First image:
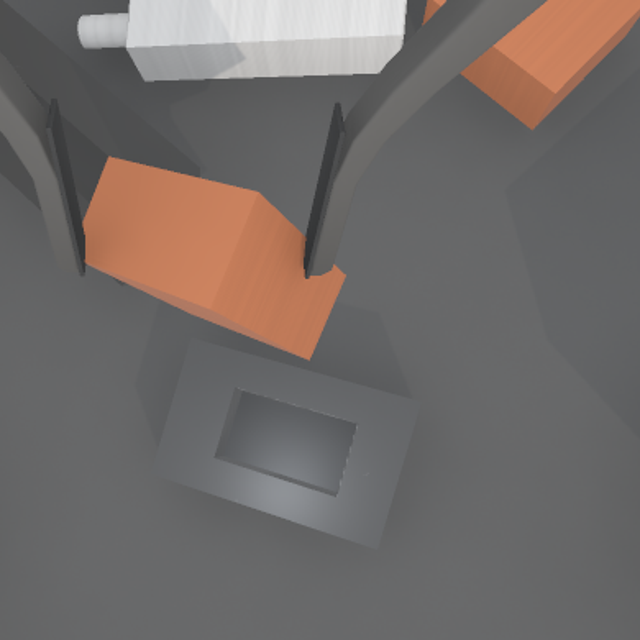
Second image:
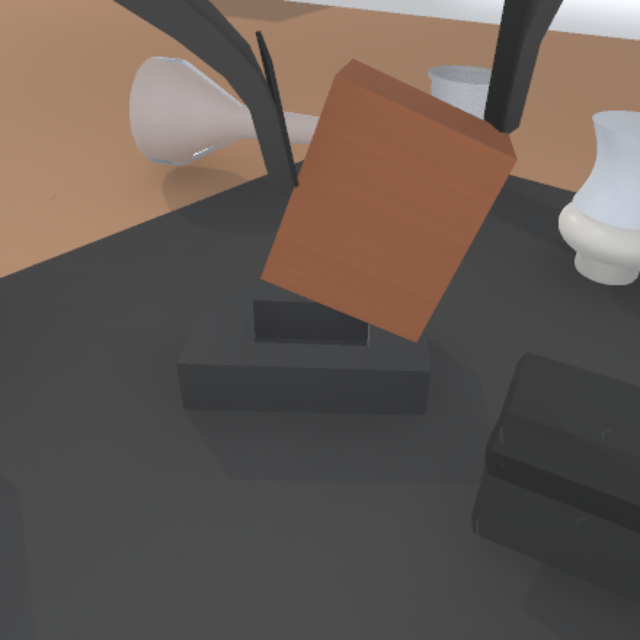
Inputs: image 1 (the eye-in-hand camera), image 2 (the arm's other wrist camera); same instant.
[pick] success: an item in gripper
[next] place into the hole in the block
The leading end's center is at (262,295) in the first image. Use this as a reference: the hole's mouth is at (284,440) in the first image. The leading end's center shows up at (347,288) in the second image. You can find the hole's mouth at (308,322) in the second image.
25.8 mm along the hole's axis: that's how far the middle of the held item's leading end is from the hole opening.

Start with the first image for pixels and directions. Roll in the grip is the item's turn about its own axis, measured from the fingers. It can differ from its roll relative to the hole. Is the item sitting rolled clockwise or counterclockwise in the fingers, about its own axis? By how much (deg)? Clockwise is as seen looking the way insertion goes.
clockwise, 26.3°
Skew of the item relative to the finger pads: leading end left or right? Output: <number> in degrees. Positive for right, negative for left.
31.9
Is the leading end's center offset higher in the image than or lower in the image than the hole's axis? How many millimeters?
higher, 27 mm
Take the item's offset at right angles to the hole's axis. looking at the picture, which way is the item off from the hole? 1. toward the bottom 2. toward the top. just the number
2
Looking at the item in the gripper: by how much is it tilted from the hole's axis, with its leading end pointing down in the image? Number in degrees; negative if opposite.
5.4
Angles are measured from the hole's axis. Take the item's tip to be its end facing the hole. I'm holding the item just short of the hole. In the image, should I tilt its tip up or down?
Up
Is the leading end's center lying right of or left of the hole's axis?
left
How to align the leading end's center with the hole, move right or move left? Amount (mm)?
right, 2 mm
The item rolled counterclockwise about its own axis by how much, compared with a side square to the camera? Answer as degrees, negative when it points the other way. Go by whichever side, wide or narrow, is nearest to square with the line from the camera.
11.6
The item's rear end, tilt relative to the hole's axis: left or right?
left
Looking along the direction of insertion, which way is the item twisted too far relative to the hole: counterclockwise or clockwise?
clockwise
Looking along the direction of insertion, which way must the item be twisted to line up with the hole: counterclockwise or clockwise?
counterclockwise
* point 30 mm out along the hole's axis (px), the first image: (269,443)
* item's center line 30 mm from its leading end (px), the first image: (173,238)
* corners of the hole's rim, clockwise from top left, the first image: (235,387), (358,423), (336,497), (214,457)
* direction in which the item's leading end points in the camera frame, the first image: [0.51, 0.14, 0.85]
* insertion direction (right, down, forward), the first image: [0.22, 0.06, 0.97]
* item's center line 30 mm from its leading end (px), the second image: (417,133)
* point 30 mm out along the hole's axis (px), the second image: (307,204)
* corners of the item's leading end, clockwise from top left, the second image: (285,238), (420,295), (416,342), (260,278)
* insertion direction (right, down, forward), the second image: [-0.08, 0.86, 0.51]
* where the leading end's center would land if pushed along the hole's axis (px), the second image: (343,398)
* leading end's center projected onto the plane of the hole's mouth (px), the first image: (276,319)
